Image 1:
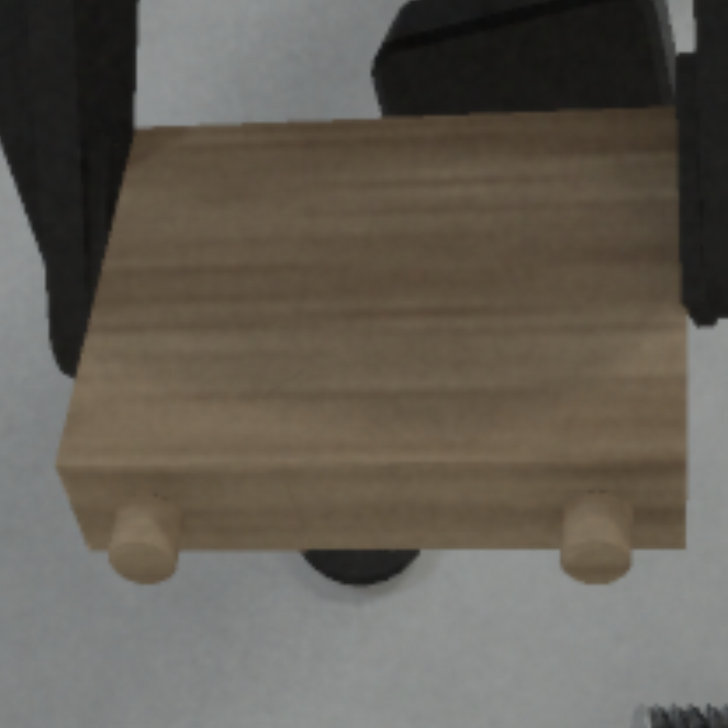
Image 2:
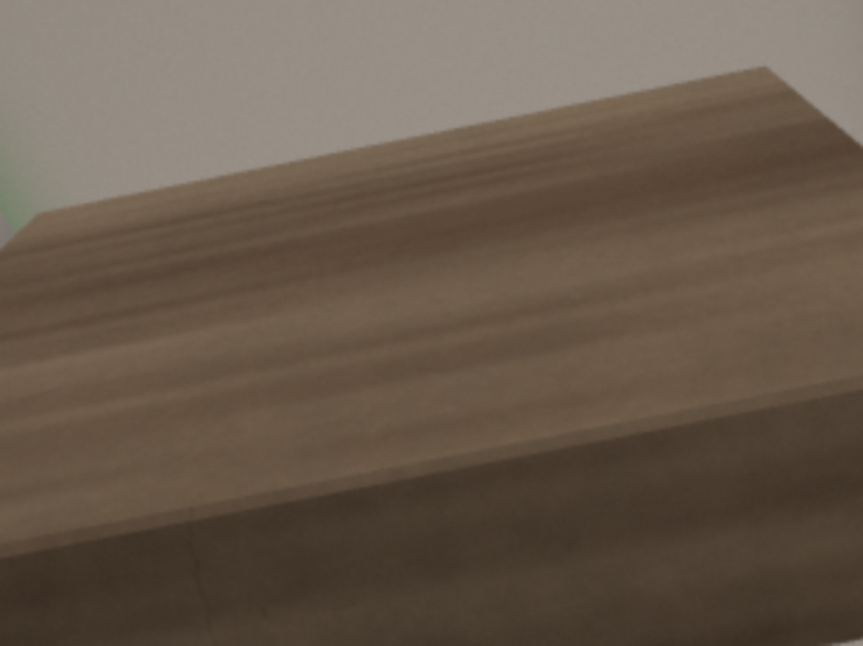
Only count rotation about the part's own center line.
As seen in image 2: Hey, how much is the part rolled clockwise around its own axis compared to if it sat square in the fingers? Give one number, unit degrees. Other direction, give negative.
-9.4
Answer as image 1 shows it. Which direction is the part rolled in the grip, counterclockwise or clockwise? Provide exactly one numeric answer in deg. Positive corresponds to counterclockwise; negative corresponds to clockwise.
-9.4
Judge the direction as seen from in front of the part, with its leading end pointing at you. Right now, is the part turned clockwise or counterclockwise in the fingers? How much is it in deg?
clockwise, 9.4°
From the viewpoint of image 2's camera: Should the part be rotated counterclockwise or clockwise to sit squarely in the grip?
clockwise
